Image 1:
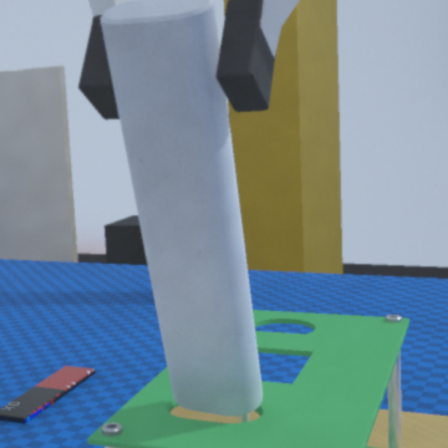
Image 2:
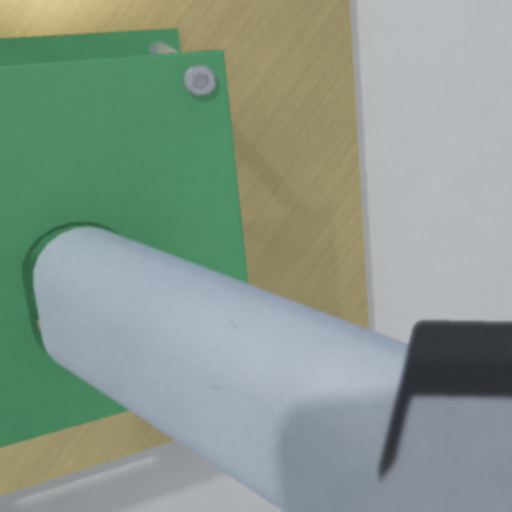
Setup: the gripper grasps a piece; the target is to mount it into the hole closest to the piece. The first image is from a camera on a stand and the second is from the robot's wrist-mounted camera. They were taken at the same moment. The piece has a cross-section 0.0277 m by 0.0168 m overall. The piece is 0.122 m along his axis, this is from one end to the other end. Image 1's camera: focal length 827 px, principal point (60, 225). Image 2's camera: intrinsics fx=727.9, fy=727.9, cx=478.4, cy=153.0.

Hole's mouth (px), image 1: (213, 409)
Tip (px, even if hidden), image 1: (217, 396)
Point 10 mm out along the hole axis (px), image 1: (212, 377)
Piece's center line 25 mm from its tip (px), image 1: (207, 332)
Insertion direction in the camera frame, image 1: [0.07, 0.99, 0.15]
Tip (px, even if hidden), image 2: (83, 296)
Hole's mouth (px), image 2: (83, 293)
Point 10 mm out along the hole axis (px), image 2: (86, 314)
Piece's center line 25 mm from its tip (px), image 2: (151, 330)
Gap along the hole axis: 4.2 mm
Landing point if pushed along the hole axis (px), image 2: (82, 288)
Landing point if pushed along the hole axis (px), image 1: (218, 409)

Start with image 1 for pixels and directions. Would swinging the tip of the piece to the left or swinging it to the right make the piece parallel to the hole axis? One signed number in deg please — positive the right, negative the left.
-5

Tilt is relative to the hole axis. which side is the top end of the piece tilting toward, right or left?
left

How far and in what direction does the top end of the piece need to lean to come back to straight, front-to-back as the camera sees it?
21° away from the camera

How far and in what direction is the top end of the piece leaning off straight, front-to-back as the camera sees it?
21° toward the camera

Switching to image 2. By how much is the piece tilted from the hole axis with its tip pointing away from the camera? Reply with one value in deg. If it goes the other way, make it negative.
3

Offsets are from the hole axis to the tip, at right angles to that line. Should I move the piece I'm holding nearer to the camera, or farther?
I should move it farther.

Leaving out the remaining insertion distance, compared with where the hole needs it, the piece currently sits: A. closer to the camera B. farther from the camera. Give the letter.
A
